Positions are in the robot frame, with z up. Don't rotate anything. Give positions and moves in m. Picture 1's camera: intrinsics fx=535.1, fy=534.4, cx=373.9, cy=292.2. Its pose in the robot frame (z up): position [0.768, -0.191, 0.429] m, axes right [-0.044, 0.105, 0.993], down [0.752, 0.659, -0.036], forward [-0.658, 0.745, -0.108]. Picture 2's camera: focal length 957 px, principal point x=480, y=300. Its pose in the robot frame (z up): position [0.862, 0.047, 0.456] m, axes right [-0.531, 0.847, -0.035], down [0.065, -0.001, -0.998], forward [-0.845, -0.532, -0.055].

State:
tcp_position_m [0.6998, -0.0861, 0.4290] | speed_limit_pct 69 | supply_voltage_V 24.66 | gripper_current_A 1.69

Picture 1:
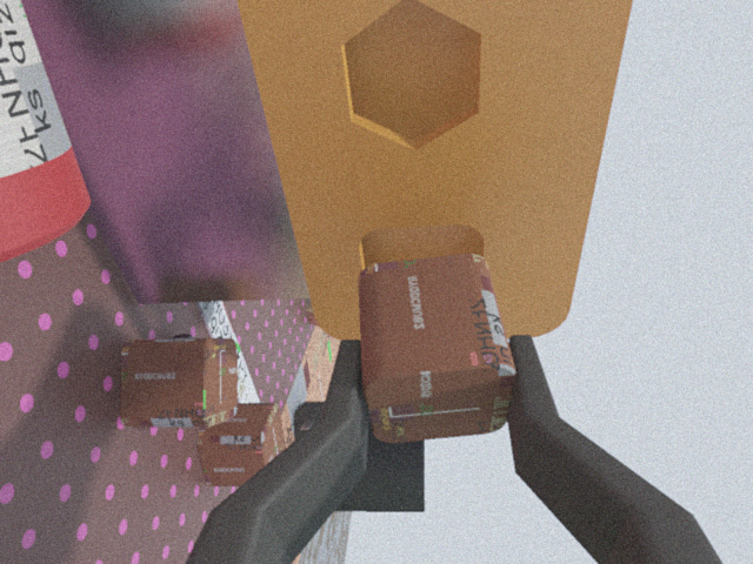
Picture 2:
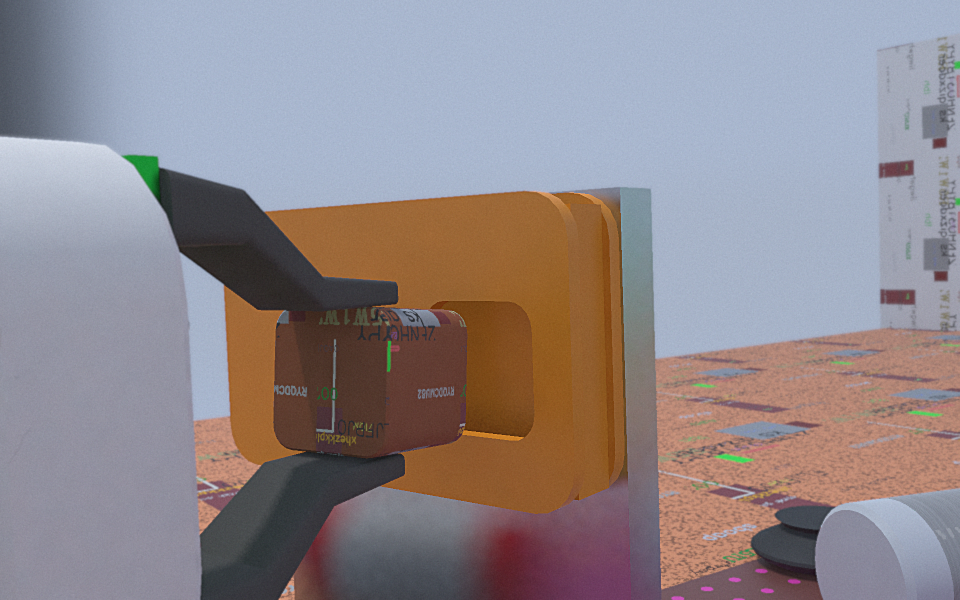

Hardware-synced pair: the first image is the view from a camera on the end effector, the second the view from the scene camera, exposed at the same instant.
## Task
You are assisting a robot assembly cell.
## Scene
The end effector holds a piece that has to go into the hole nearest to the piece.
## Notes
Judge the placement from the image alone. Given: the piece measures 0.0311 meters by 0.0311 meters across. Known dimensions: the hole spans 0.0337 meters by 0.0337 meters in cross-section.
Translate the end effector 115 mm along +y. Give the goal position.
[0.6998, 0.0289, 0.4290]
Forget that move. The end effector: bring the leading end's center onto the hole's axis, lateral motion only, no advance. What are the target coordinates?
[0.7005, -0.0797, 0.4286]
